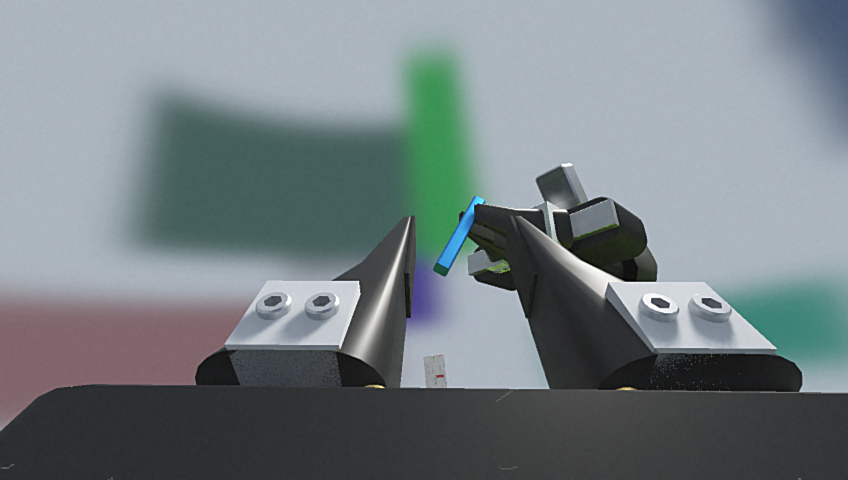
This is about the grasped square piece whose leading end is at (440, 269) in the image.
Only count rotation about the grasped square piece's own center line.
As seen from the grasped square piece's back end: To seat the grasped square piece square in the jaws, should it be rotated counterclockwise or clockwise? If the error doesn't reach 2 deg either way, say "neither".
counterclockwise
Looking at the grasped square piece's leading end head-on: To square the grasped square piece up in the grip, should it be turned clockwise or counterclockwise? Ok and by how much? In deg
clockwise, 28 deg
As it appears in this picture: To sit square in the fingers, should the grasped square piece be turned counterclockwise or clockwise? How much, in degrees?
clockwise, 28 deg
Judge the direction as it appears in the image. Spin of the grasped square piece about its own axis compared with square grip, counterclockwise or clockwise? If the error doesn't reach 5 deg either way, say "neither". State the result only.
counterclockwise
